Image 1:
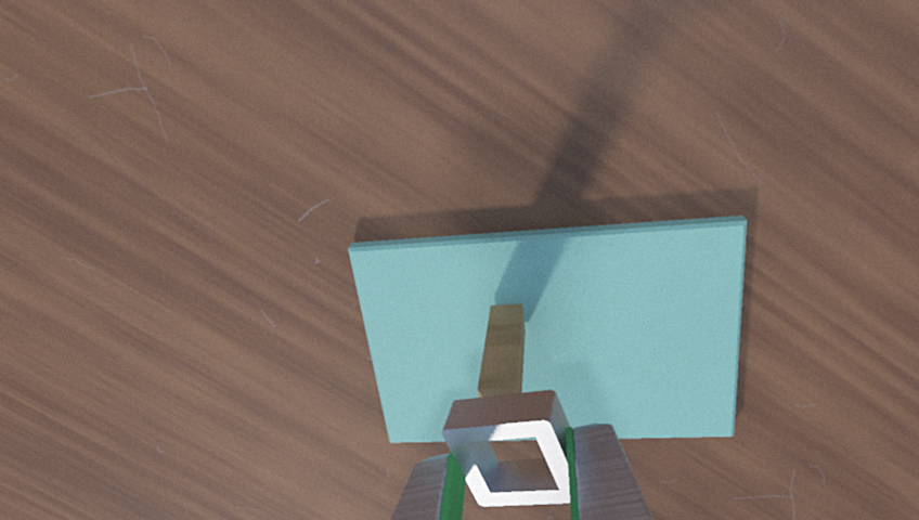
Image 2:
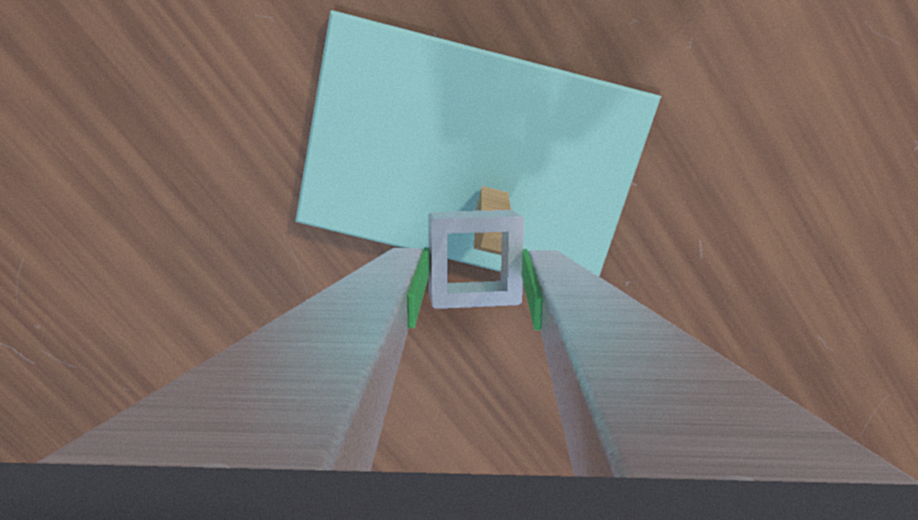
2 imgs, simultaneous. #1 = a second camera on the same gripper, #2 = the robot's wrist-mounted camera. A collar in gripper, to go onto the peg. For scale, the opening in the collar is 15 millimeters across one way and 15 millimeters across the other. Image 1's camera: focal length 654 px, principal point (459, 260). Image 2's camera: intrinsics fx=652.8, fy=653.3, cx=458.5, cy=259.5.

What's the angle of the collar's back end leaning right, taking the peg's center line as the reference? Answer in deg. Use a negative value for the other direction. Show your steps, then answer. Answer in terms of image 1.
Leading end at (519, 433)
10 mm back along its center line: (510, 472)
If it were straight, that would be at (517, 468)
The difference has a component of 6.8 px left
At about 5.22 px/mm, that's 6.8 / 5.22 = 1.3 mm
Its back end leans asin(1.3 / 10) = 7° that way, so its leading end points right
Answer: -7

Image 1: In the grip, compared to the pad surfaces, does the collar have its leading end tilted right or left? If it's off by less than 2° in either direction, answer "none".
Right

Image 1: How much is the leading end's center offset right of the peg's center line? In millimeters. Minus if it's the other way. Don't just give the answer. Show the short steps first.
Leading end at (519, 433), peg at (498, 409)
Gap along the axis ≈ 10.6 mm
Pushed straight on, it lands at (521, 401)
Its miss has a component of 22.3 px right
Scale that way ≈ 4.53 px/mm
Offset = 22.3 / 4.53 = 4.9 mm
Answer: 4.9

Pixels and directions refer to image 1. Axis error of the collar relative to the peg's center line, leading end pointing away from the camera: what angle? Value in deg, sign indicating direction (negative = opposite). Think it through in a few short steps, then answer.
If it were straight, the collar would be seen about 40° from end-on
It's seen about 49° from end-on
Its back end leans 49 - 40 = 9° farther from the camera, so its leading end points closer to the camera
Answer: -9

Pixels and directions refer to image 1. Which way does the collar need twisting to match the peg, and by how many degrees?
Clockwise, 13°

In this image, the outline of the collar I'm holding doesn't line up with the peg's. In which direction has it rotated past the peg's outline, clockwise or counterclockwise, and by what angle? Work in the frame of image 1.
Counterclockwise, 13°.
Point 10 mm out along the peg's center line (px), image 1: (495, 439)
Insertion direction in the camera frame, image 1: [0.12, -0.43, 0.90]
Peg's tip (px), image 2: (493, 239)
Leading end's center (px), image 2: (472, 254)
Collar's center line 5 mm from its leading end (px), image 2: (475, 259)
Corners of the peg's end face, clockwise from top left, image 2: (485, 226), (506, 232), (501, 251), (480, 246)
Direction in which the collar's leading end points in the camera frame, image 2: [-0.14, -0.26, 0.96]
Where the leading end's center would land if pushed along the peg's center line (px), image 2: (472, 241)

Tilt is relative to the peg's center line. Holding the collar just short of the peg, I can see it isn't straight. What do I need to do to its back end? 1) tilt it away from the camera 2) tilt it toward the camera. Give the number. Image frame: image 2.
1

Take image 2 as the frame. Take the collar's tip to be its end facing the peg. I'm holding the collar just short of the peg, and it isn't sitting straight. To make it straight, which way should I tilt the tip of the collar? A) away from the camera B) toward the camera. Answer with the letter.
B
